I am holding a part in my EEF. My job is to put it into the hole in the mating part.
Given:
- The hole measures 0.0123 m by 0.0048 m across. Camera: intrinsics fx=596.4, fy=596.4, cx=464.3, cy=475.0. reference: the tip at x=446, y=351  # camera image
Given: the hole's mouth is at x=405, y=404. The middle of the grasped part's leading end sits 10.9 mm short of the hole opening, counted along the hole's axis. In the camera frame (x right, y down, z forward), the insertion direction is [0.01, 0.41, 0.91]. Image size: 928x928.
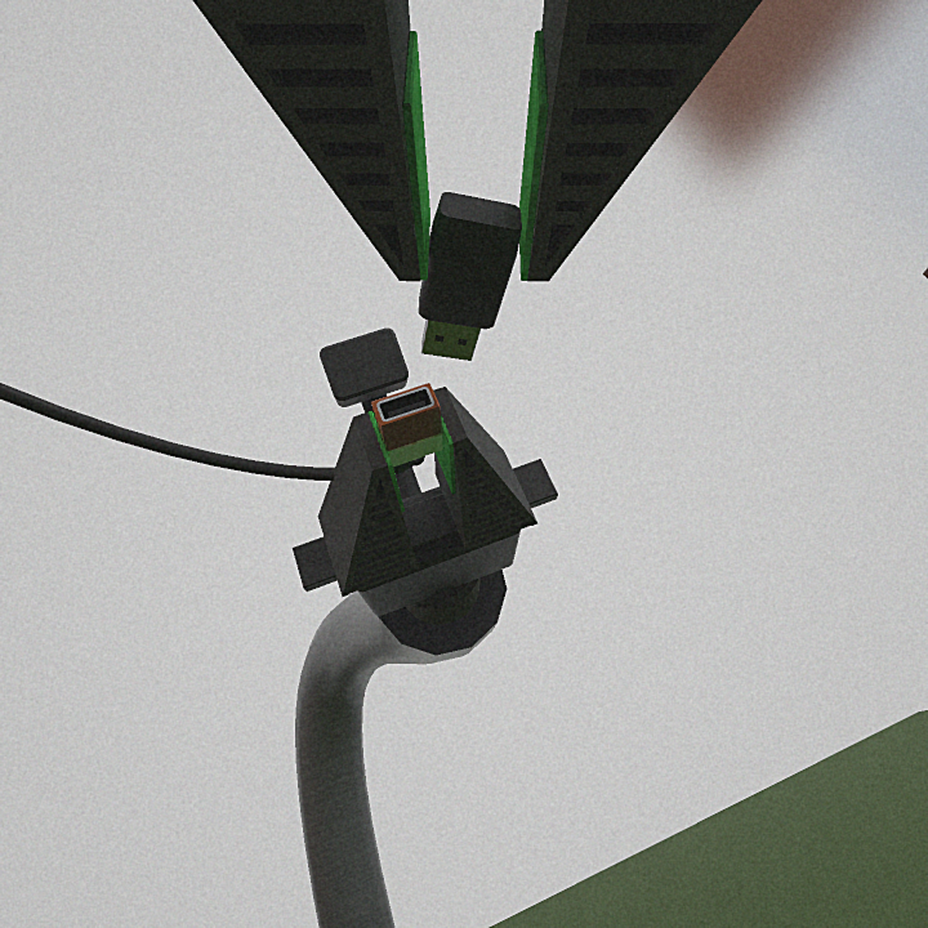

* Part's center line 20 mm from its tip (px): x=463, y=282
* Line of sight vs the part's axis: 46 degrees
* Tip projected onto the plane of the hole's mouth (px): x=448, y=377
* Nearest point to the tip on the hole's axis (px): x=400, y=379
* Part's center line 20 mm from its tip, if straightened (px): x=442, y=292

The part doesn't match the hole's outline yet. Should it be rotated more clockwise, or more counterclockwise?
It should be rotated more counterclockwise.

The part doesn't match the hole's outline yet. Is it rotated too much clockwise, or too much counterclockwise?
It's rotated too much clockwise.

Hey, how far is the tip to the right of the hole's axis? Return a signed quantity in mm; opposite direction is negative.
+11

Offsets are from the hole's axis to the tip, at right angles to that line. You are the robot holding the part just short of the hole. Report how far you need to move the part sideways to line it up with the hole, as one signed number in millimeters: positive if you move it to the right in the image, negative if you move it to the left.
-11 mm

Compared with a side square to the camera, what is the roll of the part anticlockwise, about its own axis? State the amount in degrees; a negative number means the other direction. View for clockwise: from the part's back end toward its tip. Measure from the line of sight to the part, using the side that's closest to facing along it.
+9

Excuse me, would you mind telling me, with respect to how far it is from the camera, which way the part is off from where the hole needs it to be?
Too far from the camera

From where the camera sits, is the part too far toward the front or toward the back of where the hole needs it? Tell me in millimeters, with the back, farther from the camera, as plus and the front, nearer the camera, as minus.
+6 mm

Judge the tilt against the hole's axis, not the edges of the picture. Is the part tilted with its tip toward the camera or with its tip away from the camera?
It's tilted 8° with its tip toward the camera.

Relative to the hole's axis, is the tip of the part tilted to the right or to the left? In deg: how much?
Left, 13 degrees

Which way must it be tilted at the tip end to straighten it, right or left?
right
